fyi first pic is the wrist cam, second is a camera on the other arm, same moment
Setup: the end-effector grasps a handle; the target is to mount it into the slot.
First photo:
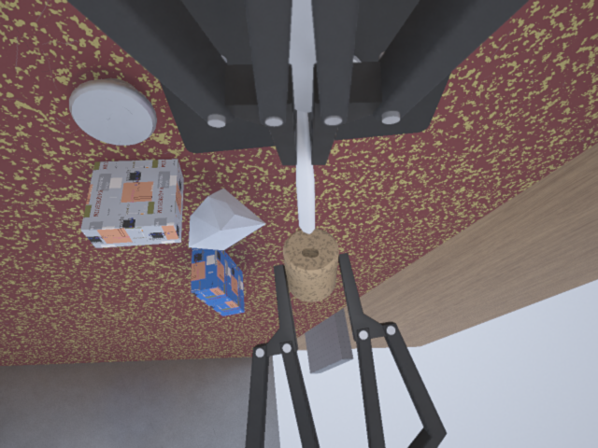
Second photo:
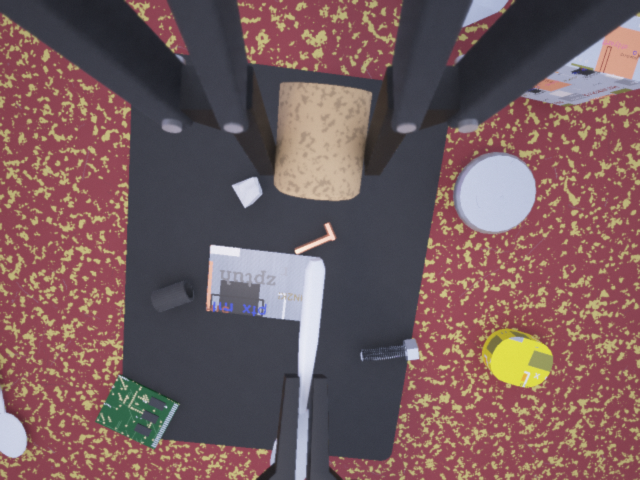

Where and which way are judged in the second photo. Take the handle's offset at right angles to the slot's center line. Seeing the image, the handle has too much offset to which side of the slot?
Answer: The right
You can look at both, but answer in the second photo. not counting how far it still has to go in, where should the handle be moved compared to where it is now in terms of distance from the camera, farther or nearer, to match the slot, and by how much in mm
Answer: farther, 2.5 mm
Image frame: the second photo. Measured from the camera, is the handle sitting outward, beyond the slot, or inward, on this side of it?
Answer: Inward
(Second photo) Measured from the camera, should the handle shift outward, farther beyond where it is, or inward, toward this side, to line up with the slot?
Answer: Outward
